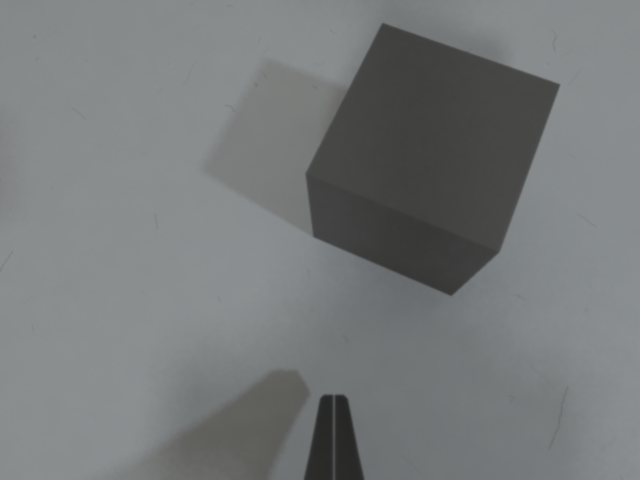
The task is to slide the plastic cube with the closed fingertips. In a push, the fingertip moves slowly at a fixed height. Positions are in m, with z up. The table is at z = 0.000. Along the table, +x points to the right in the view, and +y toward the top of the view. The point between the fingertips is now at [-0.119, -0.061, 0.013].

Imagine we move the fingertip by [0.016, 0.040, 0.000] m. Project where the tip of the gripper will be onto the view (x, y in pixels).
[396, 233]

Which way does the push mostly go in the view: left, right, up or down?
up

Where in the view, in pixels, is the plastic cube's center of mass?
[419, 171]

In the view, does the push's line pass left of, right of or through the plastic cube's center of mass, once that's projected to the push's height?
Through it

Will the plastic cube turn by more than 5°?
No
